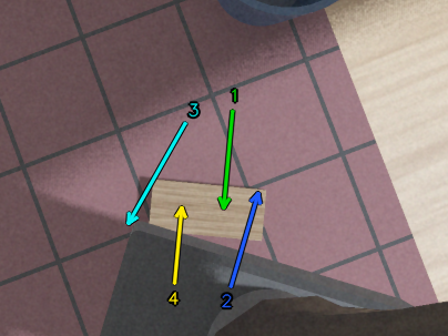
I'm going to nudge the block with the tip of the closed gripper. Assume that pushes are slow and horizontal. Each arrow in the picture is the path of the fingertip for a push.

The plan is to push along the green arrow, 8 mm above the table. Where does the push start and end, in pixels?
From (232, 111) to (223, 207)

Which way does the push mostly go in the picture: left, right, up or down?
down

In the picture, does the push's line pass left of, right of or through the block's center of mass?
Right of it

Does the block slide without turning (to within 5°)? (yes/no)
no
